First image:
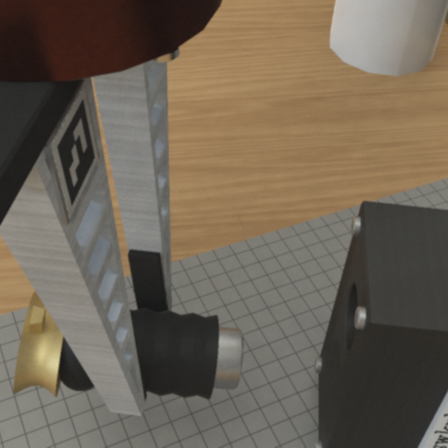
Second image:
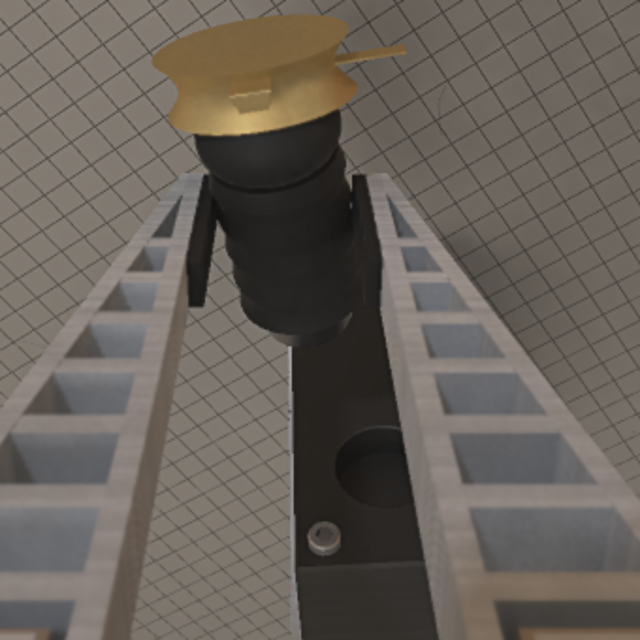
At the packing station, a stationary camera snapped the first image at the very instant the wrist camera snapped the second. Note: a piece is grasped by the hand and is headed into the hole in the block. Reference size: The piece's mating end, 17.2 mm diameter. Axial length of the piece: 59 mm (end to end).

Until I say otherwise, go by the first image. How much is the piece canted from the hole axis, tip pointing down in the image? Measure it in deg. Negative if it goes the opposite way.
-0.9

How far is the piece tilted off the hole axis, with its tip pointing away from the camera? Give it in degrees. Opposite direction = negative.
8.4

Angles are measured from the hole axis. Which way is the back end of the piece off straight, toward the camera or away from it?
Toward the camera, by 8.4°.

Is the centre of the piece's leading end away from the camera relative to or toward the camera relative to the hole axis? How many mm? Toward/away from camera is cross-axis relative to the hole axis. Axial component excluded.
Toward, 0.8 mm
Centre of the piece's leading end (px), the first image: [238, 359]
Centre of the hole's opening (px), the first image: [350, 317]
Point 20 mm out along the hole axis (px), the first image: [282, 309]
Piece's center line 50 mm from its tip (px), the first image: [59, 343]
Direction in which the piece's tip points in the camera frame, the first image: [0.98, 0.12, 0.14]
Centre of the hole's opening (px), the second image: [384, 464]
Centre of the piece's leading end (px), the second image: [308, 315]
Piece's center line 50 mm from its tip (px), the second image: [260, 92]
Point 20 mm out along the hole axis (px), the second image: [382, 386]
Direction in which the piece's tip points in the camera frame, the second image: [0.17, 0.84, 0.51]
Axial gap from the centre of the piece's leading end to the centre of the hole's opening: 31.1 mm
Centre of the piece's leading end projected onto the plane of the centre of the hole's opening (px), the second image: [317, 436]
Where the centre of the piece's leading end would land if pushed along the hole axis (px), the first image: [346, 370]

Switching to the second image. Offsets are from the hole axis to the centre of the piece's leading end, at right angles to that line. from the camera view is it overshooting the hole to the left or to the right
to the left

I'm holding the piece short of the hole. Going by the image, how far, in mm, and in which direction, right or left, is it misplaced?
13.1 mm, left

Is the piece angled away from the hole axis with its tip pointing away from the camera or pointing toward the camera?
Away

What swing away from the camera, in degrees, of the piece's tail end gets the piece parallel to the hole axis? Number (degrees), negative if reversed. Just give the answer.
6.5
